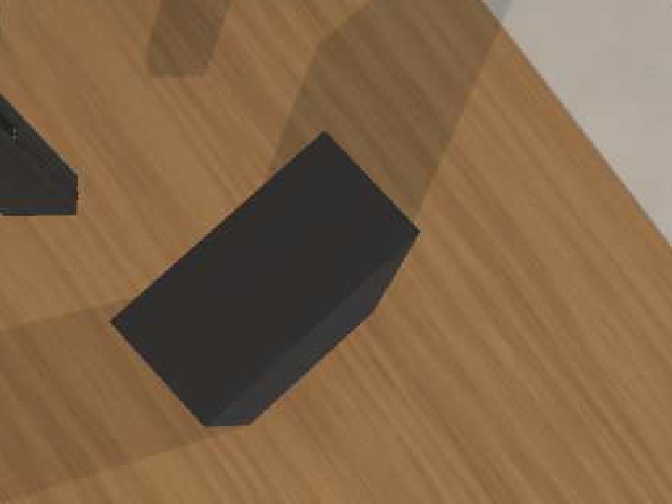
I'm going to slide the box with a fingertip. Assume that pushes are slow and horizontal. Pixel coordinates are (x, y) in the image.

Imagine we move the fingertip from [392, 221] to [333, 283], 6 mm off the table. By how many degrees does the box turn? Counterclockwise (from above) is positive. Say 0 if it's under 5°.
0
